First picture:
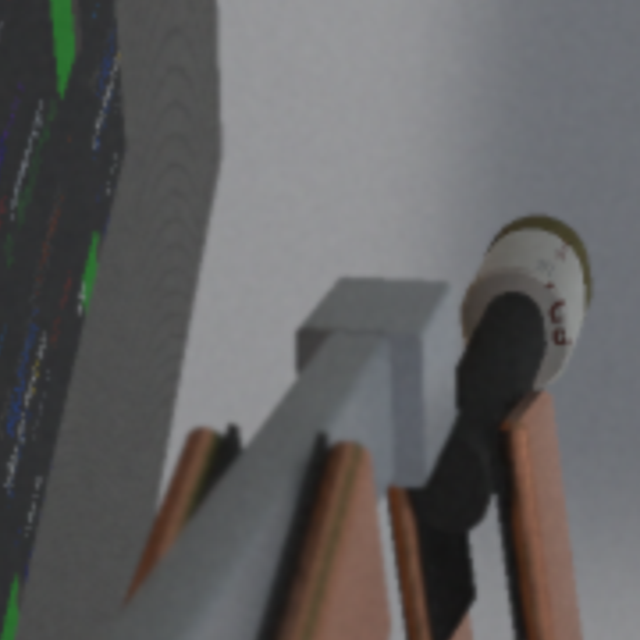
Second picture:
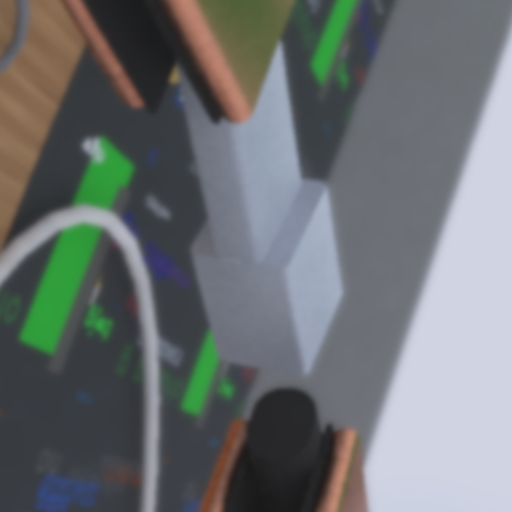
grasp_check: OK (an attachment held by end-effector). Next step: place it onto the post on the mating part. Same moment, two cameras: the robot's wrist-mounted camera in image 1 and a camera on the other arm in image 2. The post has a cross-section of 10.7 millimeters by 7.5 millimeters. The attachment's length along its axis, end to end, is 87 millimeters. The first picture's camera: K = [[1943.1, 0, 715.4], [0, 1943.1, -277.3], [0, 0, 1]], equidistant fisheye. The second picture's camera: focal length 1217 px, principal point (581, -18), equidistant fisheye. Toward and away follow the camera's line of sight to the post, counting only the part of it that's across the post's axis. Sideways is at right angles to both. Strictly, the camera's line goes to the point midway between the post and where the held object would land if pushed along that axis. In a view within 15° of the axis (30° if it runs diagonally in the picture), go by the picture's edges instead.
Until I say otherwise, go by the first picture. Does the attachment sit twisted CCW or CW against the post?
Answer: It sits twisted 7° CW.
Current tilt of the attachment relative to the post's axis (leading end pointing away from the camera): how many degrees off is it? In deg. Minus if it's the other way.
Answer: 0
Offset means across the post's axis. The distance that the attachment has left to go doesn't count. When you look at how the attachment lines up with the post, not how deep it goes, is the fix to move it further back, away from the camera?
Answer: Yes
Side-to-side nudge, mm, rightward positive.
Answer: 11 mm
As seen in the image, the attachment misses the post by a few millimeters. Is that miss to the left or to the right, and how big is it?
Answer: To the left, 11 mm
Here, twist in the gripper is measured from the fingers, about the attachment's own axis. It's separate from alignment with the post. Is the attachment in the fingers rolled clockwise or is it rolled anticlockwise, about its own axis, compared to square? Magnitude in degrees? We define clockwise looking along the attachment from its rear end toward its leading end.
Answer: 1 degree anticlockwise
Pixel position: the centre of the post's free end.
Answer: (448, 485)
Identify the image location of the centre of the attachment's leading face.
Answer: (396, 349)
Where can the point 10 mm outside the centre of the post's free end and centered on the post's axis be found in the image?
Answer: (432, 523)
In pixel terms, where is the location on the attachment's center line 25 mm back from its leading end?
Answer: (343, 436)
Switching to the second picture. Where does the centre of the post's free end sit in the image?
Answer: (281, 422)
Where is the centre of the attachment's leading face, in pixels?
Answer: (281, 325)
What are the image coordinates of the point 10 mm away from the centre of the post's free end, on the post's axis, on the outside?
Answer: (267, 363)
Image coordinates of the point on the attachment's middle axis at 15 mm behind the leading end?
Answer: (263, 234)
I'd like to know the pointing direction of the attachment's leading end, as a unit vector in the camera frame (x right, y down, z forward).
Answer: [-0.02, 0.86, 0.51]
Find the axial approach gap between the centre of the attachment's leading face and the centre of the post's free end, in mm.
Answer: 0
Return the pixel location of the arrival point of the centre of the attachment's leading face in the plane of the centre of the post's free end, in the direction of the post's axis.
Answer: (282, 326)
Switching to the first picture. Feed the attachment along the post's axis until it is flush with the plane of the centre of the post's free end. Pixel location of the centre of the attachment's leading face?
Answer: (397, 349)
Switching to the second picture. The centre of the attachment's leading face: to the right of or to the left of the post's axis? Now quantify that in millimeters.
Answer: 3 mm right
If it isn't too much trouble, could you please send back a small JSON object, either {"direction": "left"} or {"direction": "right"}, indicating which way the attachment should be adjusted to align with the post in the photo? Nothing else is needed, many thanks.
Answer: {"direction": "left"}
